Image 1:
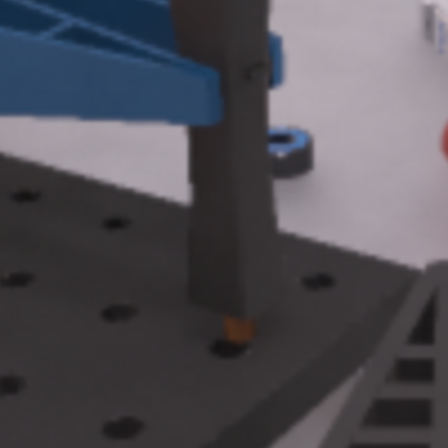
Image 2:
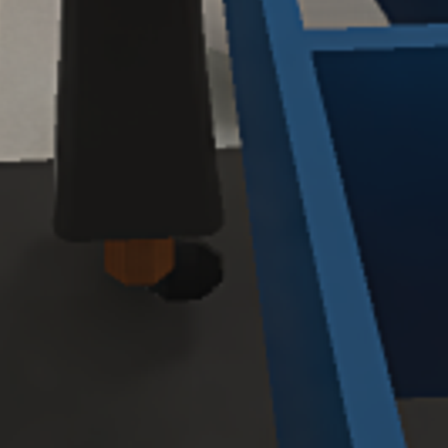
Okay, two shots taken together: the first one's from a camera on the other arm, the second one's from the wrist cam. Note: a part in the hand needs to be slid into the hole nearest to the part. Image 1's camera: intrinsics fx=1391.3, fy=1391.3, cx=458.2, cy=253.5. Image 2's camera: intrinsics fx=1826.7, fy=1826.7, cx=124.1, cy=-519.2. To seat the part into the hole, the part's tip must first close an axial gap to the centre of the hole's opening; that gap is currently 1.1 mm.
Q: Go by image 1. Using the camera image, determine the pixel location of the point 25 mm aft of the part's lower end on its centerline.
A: (233, 217)
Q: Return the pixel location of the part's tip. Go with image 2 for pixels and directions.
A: (138, 261)
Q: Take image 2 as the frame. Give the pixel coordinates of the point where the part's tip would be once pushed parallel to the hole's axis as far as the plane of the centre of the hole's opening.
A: (139, 272)
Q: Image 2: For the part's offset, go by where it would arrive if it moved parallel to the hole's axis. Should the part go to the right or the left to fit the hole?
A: It should go to the right.
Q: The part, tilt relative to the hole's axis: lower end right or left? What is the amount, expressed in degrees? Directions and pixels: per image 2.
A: 2 degrees left
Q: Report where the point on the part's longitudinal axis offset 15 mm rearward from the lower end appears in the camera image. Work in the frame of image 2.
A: (134, 115)
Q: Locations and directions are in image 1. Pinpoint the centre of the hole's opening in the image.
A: (228, 347)
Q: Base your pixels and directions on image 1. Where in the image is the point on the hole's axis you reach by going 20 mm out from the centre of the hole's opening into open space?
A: (221, 253)
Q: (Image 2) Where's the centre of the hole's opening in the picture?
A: (182, 269)
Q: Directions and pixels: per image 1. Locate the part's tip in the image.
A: (240, 333)
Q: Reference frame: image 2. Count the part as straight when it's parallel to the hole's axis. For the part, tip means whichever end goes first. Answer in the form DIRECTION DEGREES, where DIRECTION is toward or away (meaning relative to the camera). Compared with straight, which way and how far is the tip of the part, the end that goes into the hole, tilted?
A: toward 2
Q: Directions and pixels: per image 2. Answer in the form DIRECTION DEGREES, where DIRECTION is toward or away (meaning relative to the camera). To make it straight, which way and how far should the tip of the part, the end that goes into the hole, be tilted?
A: away 2
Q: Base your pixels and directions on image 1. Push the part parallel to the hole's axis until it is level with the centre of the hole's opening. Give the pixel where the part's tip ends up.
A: (240, 338)
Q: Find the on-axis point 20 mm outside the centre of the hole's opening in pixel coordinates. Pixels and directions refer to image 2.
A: (172, 78)
